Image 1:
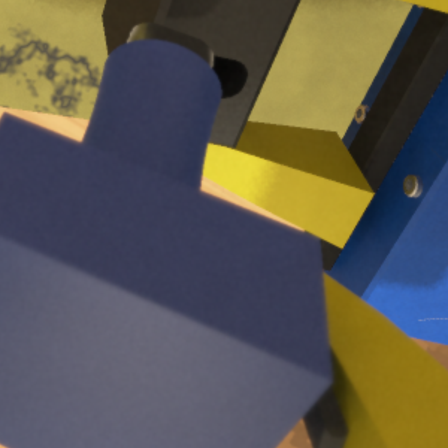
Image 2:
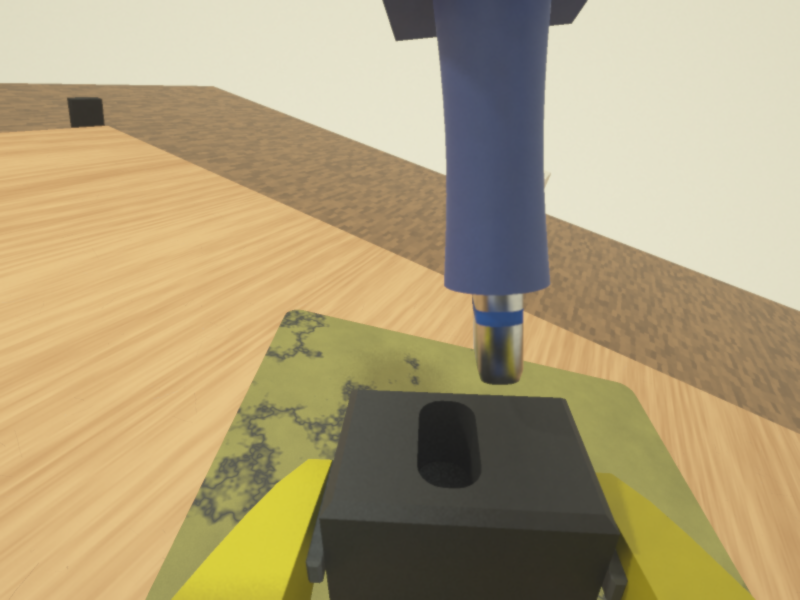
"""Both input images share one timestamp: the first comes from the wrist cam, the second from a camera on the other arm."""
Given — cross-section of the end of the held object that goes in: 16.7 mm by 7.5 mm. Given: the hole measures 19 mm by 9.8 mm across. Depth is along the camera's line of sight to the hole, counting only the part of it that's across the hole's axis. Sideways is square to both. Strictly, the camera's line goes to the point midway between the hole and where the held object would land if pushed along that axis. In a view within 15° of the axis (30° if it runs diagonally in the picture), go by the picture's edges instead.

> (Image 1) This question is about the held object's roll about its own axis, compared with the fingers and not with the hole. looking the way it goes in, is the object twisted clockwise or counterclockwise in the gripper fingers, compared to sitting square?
clockwise

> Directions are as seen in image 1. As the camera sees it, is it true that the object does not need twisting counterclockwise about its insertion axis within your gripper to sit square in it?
No

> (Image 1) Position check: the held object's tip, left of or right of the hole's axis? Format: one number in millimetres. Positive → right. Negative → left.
-3.8

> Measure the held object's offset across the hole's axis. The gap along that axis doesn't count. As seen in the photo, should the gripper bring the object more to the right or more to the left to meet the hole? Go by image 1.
It should bring it more to the right.

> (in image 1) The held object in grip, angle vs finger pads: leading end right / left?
right

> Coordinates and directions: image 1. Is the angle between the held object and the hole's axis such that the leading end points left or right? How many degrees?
15 degrees right

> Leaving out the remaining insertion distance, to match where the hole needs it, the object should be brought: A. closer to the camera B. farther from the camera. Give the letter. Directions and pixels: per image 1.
B

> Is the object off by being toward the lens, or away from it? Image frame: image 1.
Toward the lens, 13.2 mm.
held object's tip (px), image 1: (171, 44)
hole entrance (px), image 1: (202, 74)
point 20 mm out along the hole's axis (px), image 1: (224, 127)
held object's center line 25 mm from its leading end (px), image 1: (153, 112)
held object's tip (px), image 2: (496, 368)
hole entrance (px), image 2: (448, 439)
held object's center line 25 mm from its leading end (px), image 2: (494, 225)
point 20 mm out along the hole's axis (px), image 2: (455, 334)
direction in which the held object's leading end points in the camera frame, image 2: [0.06, 0.98, 0.21]
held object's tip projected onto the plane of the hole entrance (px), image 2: (493, 398)
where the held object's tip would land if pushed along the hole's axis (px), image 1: (166, 29)

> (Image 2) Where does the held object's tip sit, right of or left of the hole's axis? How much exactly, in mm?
6.9 mm right
